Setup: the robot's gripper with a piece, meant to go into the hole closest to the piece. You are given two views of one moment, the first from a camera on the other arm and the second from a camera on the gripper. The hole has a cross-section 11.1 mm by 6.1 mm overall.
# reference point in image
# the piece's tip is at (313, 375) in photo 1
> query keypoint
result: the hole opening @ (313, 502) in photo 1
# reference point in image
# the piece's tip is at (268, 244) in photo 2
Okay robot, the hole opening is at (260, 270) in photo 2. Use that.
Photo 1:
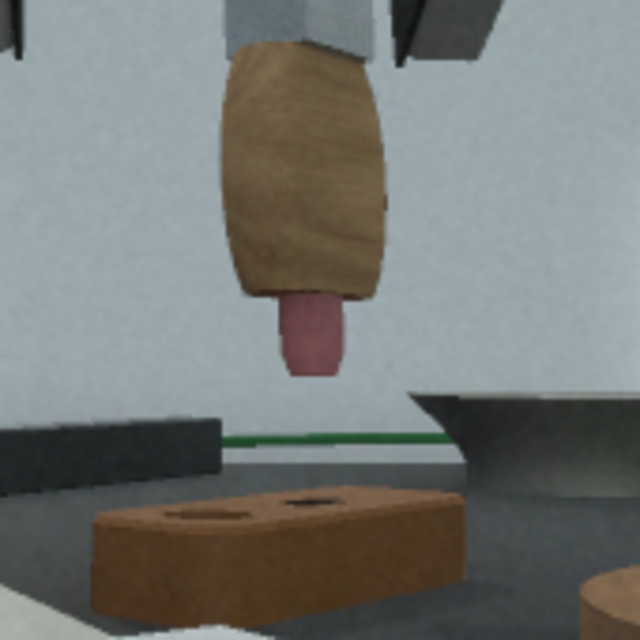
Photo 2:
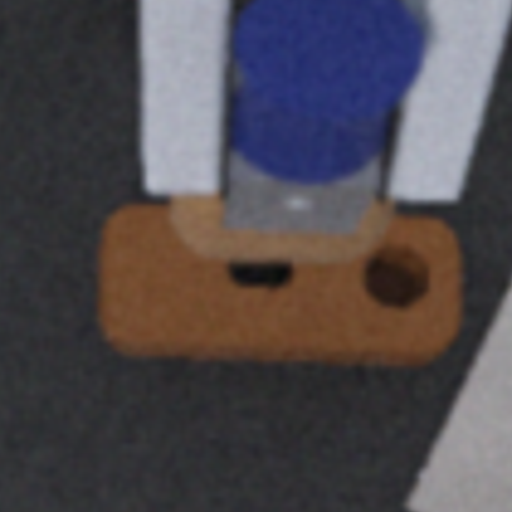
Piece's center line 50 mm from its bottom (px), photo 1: (298, 5)
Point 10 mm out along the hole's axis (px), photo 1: (313, 427)
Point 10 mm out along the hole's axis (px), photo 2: (265, 255)
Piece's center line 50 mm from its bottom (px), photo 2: (293, 164)
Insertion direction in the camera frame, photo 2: [-0.05, 0.08, 1.00]
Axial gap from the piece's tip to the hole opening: 16.9 mm
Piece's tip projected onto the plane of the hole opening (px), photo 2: (260, 270)
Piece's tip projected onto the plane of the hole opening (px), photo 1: (313, 502)

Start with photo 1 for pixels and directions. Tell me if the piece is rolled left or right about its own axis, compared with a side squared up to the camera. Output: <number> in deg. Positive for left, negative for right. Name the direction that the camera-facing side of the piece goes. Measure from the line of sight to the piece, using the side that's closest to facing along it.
34.7

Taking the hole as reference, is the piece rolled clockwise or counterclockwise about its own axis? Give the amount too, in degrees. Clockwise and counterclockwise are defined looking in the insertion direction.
0.0°

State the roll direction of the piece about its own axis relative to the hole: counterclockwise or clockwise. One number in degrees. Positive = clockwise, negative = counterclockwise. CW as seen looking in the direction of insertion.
0.0

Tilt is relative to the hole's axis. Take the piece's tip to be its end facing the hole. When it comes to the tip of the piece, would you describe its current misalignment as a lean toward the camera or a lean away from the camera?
Toward

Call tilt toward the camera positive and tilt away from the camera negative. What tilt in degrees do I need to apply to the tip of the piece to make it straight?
-3.3°

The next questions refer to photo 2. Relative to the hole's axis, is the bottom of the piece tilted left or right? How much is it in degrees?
Right, 1.3°
